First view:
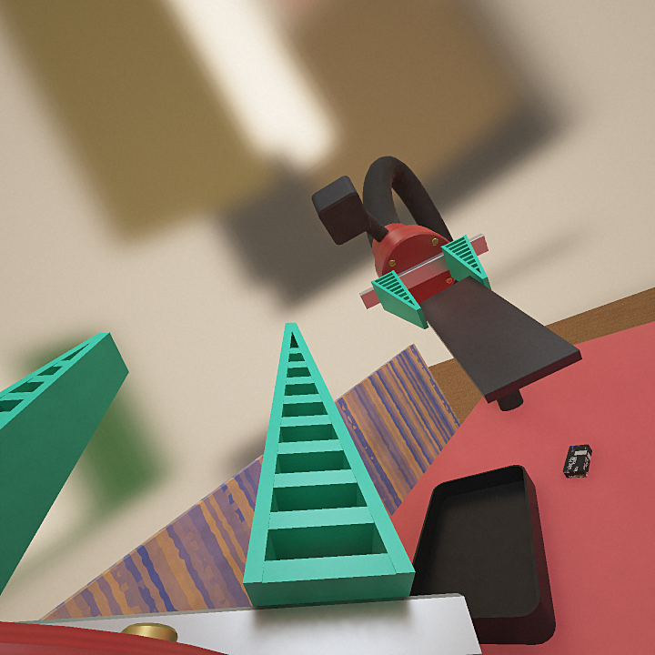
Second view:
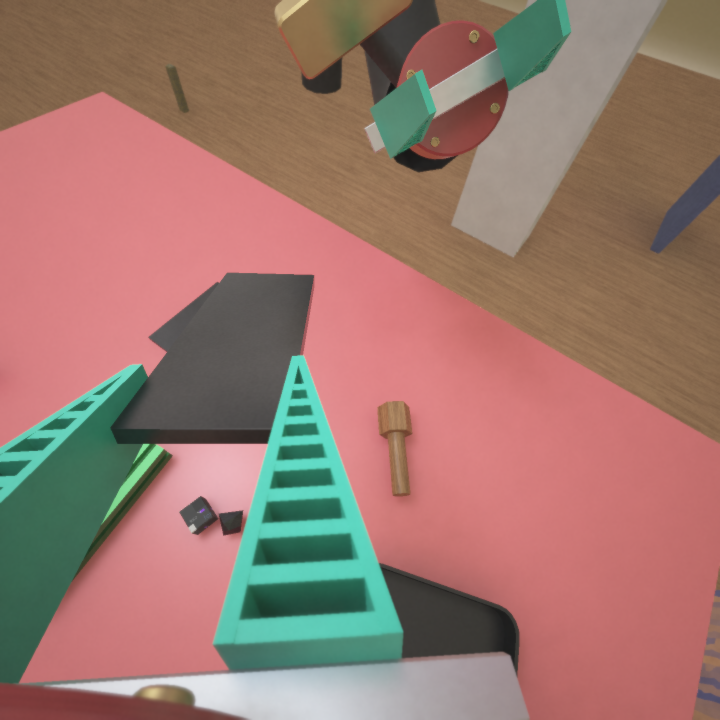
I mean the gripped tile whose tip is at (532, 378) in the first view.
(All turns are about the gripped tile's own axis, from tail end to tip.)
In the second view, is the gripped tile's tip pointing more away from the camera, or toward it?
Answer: away

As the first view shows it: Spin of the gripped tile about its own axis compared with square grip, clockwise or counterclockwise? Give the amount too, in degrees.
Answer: counterclockwise, 5°

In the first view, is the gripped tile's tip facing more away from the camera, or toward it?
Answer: toward
